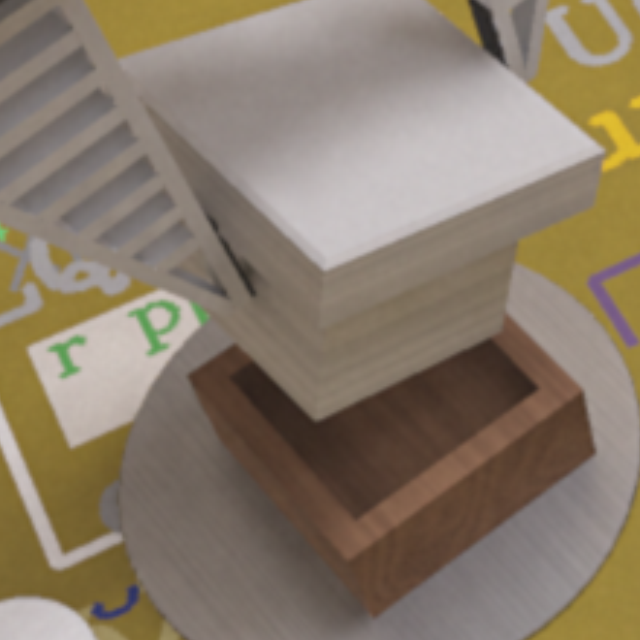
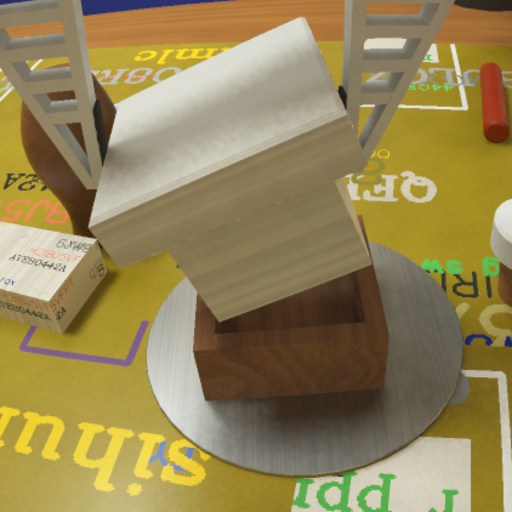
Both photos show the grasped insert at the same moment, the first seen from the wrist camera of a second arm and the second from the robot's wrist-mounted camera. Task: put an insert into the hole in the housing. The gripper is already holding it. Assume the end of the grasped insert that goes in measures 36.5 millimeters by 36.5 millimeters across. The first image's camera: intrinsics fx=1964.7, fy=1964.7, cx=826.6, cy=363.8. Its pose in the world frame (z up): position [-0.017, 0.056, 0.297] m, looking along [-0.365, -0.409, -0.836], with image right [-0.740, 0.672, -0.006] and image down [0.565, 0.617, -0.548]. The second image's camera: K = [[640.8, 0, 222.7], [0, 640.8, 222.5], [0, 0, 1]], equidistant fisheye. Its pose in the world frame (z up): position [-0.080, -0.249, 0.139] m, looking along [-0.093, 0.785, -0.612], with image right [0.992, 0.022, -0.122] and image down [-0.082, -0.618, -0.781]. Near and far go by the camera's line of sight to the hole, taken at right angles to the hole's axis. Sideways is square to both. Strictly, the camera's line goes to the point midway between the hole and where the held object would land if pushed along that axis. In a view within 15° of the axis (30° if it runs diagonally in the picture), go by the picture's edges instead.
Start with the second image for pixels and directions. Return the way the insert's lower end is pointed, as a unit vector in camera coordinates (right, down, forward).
[0.45, 0.71, 0.54]
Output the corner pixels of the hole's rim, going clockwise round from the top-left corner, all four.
[218, 237], [347, 227], [365, 322], [214, 333]
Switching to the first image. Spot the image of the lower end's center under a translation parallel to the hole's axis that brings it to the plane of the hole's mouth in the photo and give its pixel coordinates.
[361, 363]
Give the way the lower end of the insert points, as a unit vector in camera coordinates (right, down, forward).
[-0.24, 0.70, 0.67]
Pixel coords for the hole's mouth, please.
[384, 382]
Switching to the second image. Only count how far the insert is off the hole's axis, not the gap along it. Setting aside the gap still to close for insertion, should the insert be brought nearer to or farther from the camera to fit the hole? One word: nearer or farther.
farther
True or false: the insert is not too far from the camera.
True
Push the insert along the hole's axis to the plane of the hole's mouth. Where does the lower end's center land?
[289, 291]
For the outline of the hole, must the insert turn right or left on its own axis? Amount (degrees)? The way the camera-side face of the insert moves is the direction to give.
3° left
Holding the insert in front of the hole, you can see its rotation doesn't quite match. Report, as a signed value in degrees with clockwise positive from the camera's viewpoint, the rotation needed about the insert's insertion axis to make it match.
+3 degrees
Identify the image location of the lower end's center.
[285, 242]
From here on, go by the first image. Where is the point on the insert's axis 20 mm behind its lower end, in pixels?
[350, 211]
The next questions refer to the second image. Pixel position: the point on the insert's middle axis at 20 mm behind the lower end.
[250, 179]
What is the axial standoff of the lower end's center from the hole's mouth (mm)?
16.6
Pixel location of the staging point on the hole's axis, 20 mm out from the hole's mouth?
[281, 216]
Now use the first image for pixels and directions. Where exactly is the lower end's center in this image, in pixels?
[340, 306]
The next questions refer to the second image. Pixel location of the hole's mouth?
[286, 276]
